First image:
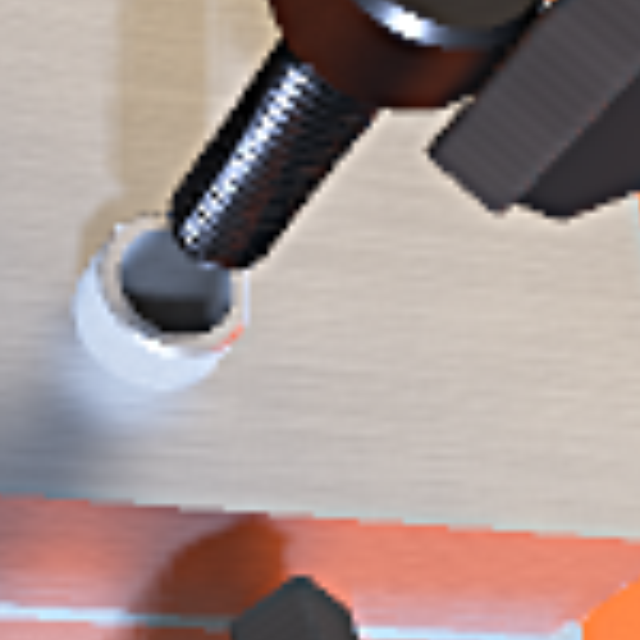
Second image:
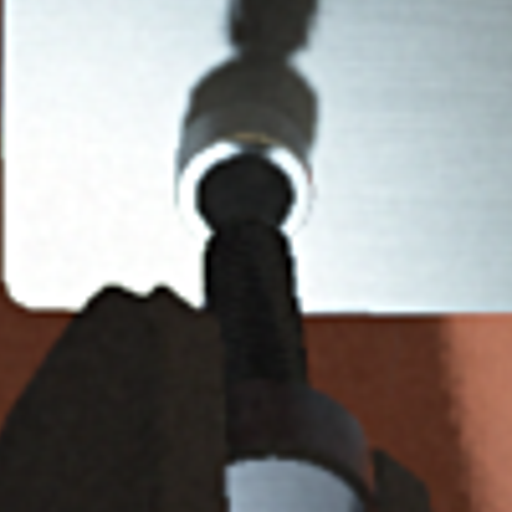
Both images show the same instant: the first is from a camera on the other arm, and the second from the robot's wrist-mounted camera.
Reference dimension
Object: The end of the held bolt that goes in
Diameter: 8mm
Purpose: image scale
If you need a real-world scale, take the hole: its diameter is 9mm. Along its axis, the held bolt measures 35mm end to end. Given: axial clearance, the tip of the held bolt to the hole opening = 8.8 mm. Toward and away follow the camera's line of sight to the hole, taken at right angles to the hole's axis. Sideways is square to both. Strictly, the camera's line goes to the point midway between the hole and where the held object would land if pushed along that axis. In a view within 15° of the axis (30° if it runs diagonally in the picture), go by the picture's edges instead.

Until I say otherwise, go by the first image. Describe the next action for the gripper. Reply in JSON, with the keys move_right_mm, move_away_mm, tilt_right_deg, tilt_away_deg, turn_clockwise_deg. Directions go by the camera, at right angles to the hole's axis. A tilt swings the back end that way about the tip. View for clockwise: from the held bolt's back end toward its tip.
{"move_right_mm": 0.0, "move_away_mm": 0.1, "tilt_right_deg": 0, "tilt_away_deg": 0, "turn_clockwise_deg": 0}
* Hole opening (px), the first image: (176, 281)
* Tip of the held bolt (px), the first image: (218, 225)
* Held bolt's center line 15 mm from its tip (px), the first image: (300, 114)
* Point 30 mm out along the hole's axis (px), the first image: (339, 62)
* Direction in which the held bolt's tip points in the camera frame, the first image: [-0.28, 0.49, 0.83]
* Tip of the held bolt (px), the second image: (246, 254)
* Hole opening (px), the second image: (244, 197)
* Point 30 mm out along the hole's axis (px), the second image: (259, 410)
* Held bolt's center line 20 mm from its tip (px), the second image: (257, 401)
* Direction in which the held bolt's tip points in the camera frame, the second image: [-0.08, -0.56, 0.83]
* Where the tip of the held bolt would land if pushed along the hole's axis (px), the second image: (243, 199)
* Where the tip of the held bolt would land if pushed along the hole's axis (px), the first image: (175, 282)
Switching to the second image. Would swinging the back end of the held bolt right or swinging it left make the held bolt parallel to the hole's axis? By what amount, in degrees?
0 degrees
